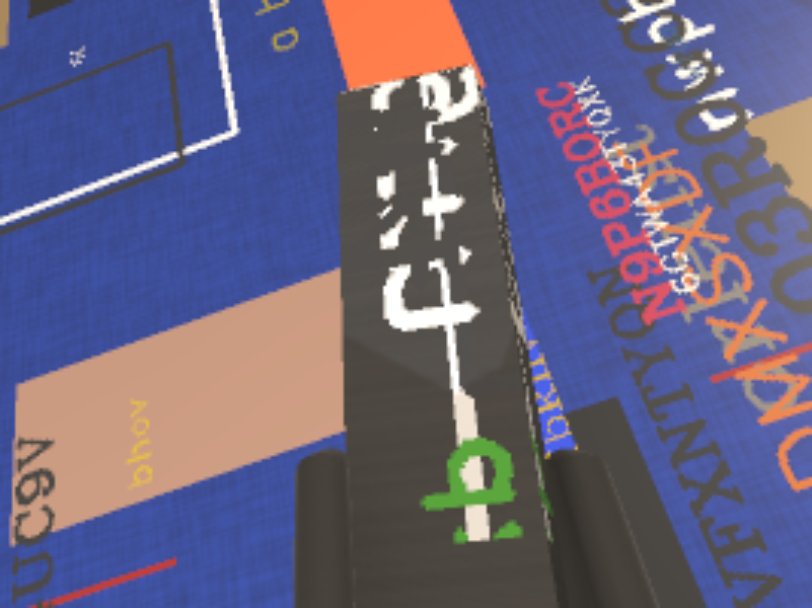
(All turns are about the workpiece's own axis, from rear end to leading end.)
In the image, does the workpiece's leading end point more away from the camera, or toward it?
away
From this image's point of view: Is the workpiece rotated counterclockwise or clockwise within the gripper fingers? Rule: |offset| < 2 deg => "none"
counterclockwise
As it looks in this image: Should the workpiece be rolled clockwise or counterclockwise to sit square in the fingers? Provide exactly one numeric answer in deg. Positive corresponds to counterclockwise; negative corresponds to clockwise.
-19
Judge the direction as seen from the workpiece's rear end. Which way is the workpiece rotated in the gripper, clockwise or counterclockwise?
counterclockwise
